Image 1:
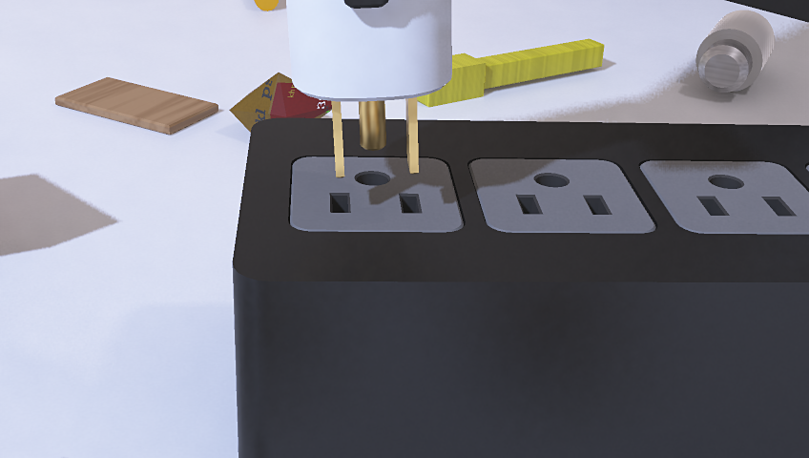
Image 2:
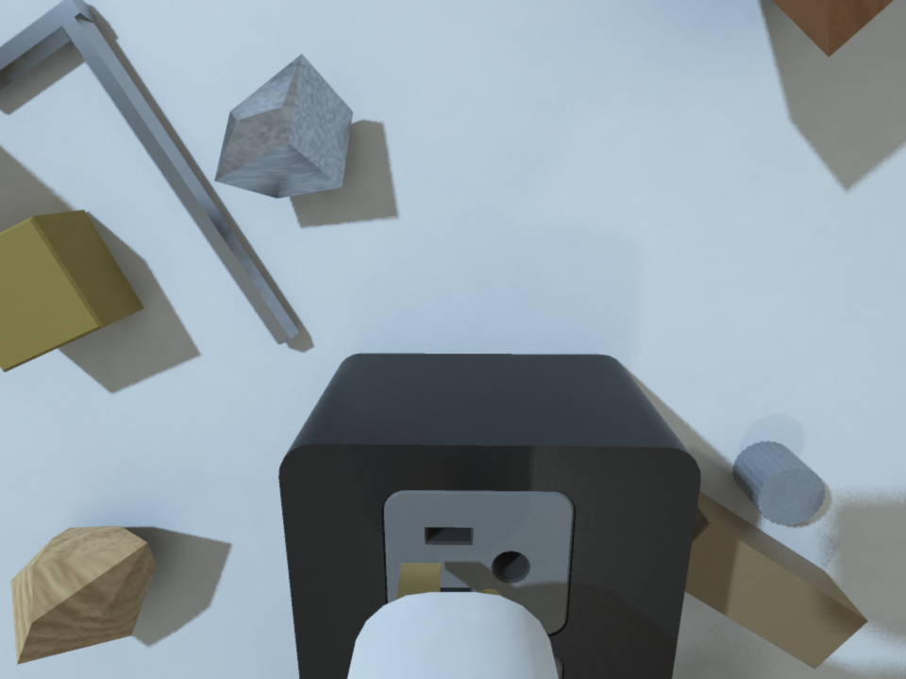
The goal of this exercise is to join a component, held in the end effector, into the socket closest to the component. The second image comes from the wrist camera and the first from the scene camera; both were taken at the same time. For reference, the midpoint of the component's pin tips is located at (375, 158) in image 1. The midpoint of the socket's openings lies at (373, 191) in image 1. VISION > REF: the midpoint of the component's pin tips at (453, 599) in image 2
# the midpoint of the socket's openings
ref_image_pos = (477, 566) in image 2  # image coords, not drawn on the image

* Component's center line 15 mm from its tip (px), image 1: (371, 77)
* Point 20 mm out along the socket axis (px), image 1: (377, 88)
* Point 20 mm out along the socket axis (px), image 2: (480, 660)
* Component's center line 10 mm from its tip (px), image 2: (453, 645)
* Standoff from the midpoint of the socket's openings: 8.3 mm
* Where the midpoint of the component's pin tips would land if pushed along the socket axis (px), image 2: (453, 565)
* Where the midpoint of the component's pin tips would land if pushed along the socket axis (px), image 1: (373, 200)

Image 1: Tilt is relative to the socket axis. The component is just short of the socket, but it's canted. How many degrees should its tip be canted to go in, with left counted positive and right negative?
+4°

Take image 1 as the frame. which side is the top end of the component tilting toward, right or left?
left

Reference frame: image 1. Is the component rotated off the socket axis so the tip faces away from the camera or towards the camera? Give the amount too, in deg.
1 degree towards

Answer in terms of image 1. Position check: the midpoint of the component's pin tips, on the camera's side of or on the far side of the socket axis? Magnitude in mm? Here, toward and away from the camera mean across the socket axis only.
4.3 mm to the camera's side

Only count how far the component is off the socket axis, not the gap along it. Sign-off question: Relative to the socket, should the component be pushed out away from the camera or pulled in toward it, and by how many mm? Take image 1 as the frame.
Out away from the camera, 4.3 mm

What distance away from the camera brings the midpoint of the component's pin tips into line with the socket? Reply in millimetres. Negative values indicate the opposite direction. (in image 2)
0.3
